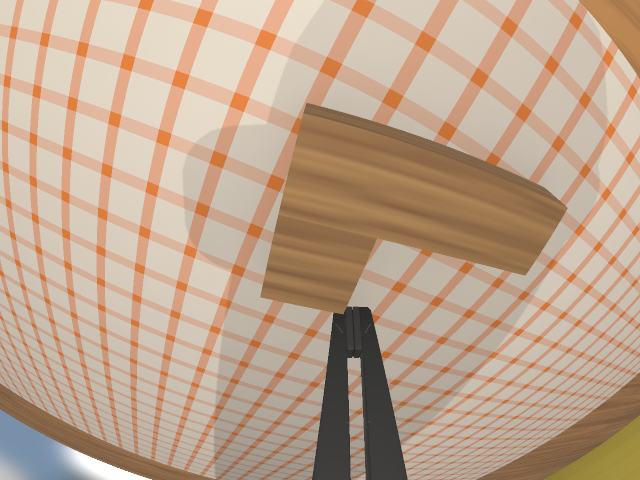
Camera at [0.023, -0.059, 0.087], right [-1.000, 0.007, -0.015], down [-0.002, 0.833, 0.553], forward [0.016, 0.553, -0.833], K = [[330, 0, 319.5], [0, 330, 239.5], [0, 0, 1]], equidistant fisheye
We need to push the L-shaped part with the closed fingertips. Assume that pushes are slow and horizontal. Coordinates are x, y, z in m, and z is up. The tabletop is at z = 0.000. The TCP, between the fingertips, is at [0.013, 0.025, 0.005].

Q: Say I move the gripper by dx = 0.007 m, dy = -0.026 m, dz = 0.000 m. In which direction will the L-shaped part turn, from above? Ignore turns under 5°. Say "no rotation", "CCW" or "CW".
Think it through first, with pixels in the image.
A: The push goes from [351, 311] to [333, 252].
In the image, it goes mostly up.
The center of mass is at [402, 213].
The push's line passes left of the center of mass.
Pushing up, left of the center of mass, turns it clockwise.
Answer: CW
